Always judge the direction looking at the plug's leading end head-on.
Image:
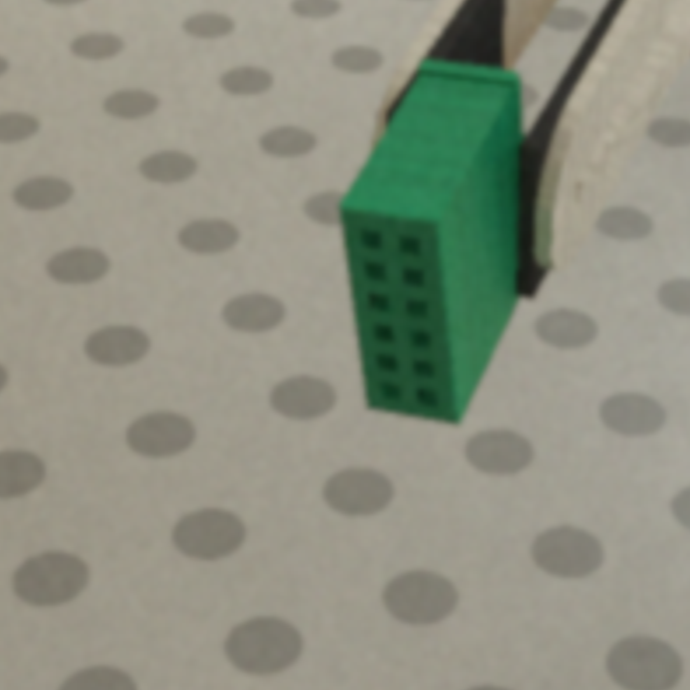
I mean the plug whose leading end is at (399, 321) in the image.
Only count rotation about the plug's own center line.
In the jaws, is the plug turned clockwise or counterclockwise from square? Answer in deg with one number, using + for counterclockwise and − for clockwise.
+5
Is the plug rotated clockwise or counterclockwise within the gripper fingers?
counterclockwise
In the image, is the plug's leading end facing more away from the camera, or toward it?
toward
